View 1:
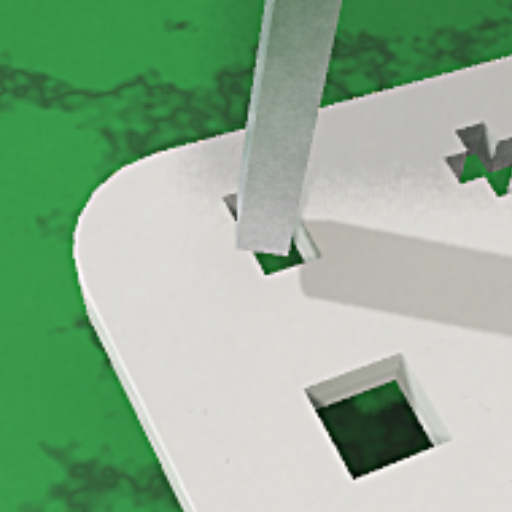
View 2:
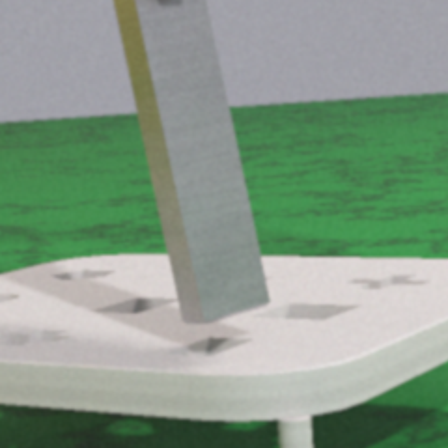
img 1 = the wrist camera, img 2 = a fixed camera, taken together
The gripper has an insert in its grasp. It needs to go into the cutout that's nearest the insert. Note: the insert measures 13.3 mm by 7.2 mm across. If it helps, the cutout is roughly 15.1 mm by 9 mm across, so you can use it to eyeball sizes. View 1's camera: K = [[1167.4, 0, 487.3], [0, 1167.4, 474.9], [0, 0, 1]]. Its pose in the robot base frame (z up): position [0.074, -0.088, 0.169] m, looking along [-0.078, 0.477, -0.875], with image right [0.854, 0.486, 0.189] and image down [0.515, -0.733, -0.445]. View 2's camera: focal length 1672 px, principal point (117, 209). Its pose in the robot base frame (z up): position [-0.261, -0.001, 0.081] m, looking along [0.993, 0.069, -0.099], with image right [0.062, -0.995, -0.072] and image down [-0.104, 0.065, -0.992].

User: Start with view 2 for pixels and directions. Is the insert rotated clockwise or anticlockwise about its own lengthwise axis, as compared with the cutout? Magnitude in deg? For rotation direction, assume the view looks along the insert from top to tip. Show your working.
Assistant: Across its tip, its midline runs from (197, 324) to (256, 306)
Matched to the cutout, that would run from (208, 323) to (245, 307)
So it's rolled about 26° clockwise
Answer: clockwise, 26°
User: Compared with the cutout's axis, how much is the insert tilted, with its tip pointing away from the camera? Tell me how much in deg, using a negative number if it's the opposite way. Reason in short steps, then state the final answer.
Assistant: If it were straight, the insert would be seen about 80° from end-on
It's seen about 82° from end-on
Its top leans 82 - 80 = 2° further from the camera, so its tip points nearer to the camera
Answer: -2
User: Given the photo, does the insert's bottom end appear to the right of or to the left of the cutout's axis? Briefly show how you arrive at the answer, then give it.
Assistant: Tip at (227, 315), cutout at (209, 346)
Gap along the axis ≈ 5.1 mm
Pushed straight in, it lands at (229, 345)
Its miss has a component of 19.7 px to the right
Scale that way ≈ 5.98 px/mm
Offset = 19.7 / 5.98 = 3.3 mm
Answer: right
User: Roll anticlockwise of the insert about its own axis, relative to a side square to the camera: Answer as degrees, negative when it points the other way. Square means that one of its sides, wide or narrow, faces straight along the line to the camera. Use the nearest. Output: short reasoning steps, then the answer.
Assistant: Across its tip, its midline runs from (197, 324) to (256, 306)
Square to the camera, that would run from (191, 322) to (262, 307)
So it's rolled about 31° anticlockwise
Answer: 31
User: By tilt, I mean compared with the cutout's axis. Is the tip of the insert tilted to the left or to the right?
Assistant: The tip is tilted to the right.
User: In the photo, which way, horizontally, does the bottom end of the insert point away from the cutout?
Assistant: Right
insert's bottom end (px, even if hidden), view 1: (262, 220)
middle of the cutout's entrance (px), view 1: (272, 226)
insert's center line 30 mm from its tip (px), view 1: (293, 45)
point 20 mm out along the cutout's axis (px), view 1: (276, 130)
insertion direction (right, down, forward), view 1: [-0.19, 0.44, 0.88]
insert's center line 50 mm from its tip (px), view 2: (164, 21)
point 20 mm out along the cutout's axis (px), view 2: (201, 228)
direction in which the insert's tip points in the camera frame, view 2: [0.21, 0.98, 0.06]
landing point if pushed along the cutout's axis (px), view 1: (261, 242)
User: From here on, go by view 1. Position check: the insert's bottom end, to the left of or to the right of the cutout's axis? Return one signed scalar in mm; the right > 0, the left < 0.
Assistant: -1.4
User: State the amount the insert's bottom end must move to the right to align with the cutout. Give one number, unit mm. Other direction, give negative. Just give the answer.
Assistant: 1.4
